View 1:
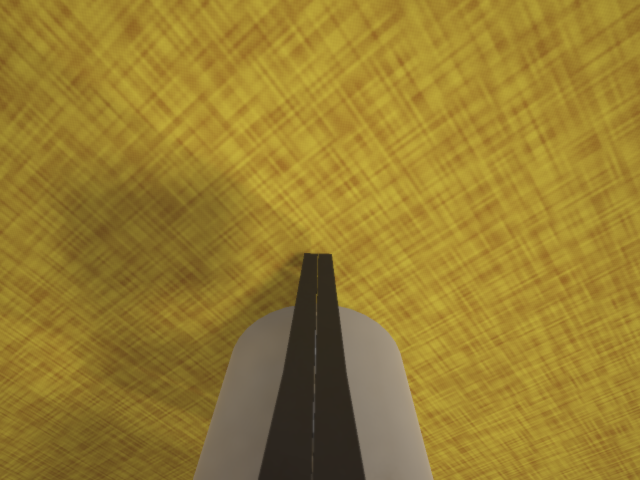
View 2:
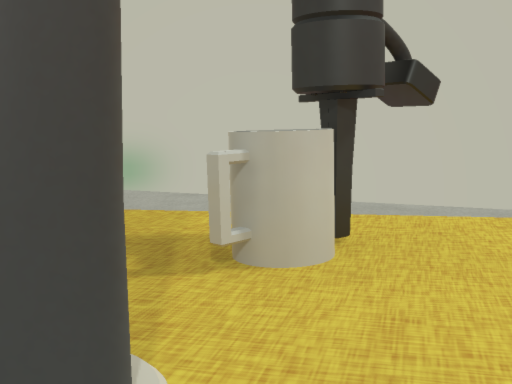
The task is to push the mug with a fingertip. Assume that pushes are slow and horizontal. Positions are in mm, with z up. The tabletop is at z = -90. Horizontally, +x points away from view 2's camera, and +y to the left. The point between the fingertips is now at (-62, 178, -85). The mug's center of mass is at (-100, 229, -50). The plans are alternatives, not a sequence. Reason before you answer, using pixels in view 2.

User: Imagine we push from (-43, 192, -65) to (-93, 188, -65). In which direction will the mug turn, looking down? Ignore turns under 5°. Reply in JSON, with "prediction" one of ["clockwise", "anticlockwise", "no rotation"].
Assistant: Center of mass: (276, 202)
Path: (318, 210) to (330, 220)
Looking along the push, its line passes 41 mm left of the center of mass.
Pushing on the left turns it clockwise.
Answer: {"prediction": "clockwise"}

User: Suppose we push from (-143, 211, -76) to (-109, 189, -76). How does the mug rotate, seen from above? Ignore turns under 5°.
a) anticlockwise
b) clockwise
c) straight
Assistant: Center of mass: (276, 202)
Path: (306, 250) to (332, 239)
Looking along the push, its line passes 39 mm right of the center of mass.
Pushing on the right turns it counterclockwise.
Answer: a

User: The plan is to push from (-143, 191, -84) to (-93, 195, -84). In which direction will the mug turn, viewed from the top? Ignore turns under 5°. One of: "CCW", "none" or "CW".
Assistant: Center of mass: (276, 202)
Path: (336, 260) to (322, 244)
Looking along the push, its line passes 35 mm right of the center of mass.
Pushing on the right turns it counterclockwise.
Answer: CCW

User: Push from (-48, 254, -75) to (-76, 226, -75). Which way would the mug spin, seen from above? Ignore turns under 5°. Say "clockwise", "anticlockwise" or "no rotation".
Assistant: Center of mass: (276, 202)
Path: (245, 224) to (280, 230)
Looking along the push, its line passes 18 mm left of the center of mass.
Pushing on the left turns it clockwise.
Answer: clockwise

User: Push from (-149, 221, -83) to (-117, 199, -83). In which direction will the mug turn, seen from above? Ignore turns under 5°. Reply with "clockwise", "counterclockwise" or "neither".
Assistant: Center of mass: (276, 202)
Path: (293, 262) to (321, 250)
Looking along the push, its line passes 35 mm right of the center of mass.
Pushing on the right turns it counterclockwise.
Answer: counterclockwise

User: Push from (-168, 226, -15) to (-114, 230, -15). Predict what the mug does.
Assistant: Center of mass: (276, 202)
Path: (284, 162) to (274, 156)
Looking along the push, its line passes 2 mm left of the center of mass.
That leaves almost no lever to turn it.
Answer: It slides along with almost no turn.

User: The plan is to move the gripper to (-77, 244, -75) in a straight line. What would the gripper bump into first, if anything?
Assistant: Path of the gripper's tip: (339, 236) to (257, 230)
Height above the table: 5 mm to 15 mm
After 12 mm, a finger hits the mug at (323, 128).
Answer: The mug

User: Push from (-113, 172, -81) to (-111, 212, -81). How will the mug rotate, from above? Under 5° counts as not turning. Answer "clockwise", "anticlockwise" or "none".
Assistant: Center of mass: (276, 202)
Path: (356, 245) to (301, 246)
Looking along the push, its line passes 10 mm left of the center of mass.
Pushing on the left turns it clockwise.
Answer: clockwise
